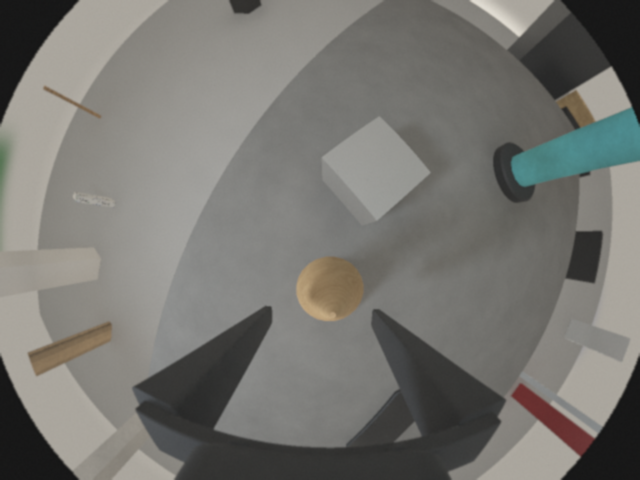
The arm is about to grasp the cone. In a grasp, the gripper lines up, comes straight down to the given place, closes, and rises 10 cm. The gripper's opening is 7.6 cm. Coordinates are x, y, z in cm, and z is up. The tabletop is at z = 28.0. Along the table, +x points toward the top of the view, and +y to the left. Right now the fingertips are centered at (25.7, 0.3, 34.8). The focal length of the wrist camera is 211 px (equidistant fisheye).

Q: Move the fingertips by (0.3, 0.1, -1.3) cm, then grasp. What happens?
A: It's held firmly, and lifts cleanly.

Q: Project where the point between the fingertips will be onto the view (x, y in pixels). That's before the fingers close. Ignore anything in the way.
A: (320, 307)

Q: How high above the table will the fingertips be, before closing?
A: 5.5 cm
